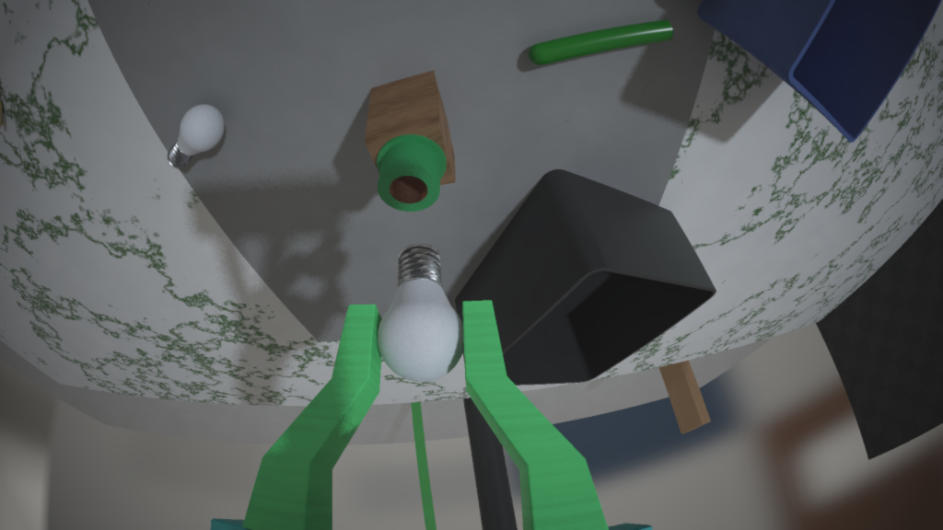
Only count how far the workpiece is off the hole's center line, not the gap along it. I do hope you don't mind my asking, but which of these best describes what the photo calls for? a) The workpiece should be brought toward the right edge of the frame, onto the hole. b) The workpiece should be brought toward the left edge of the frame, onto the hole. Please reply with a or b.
b

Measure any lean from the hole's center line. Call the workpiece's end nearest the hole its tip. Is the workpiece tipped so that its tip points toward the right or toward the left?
Its tip points toward the left.

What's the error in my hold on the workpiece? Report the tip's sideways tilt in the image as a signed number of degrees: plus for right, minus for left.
-3°

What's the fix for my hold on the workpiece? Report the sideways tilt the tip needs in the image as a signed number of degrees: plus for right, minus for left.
3°

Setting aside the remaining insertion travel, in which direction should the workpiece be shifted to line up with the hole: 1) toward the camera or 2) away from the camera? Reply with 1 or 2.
2

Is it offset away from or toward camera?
Toward

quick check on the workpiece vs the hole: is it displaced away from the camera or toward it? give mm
toward the camera, 1 mm
